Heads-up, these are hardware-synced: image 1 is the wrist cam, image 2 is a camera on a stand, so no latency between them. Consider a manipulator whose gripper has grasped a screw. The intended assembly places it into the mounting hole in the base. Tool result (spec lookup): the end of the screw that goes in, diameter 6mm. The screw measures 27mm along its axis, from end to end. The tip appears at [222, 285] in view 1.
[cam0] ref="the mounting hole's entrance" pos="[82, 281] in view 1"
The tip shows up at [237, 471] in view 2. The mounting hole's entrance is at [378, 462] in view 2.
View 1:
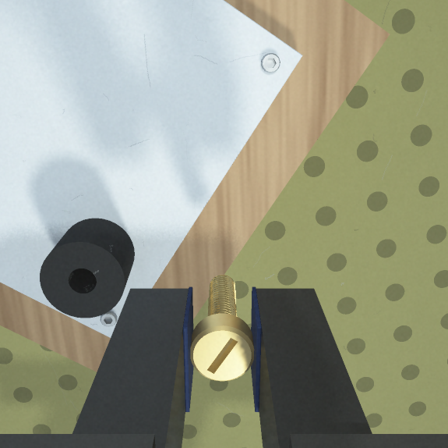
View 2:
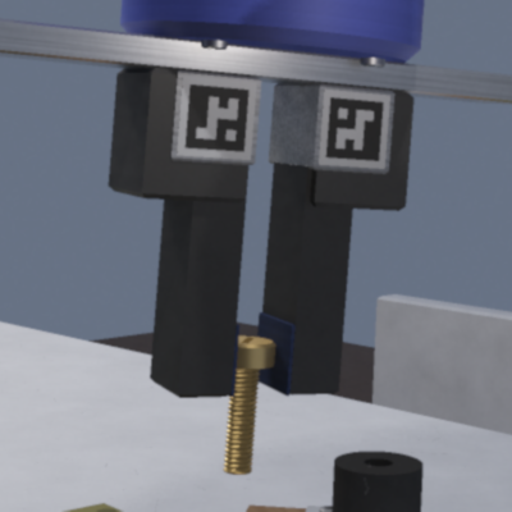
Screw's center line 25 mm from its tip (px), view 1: [222, 350]
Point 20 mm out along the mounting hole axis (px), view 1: [56, 329]
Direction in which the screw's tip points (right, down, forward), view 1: [0.00, -0.31, 0.95]
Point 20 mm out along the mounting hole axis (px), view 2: [382, 368]
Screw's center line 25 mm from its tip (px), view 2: [247, 348]
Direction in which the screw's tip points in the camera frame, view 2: [-0.08, 1.00, 0.00]
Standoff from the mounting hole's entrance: 0.6 mm
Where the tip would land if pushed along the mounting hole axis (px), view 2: [237, 474]
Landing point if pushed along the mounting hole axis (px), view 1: [222, 284]

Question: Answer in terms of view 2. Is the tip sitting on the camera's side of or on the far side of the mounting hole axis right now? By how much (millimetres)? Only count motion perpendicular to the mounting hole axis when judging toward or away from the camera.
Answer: Camera's side, 12.6 mm

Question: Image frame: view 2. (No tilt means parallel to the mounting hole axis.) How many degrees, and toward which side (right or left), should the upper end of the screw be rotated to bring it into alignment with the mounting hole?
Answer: 2° to the left

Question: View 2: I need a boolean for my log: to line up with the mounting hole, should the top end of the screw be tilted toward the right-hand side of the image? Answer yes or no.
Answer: no

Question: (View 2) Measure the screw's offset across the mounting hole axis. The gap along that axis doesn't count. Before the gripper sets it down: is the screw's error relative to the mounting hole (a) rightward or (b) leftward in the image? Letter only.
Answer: b

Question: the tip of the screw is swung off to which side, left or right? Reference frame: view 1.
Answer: right

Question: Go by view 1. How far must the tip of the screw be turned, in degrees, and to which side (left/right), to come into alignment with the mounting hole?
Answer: 2 degrees, left
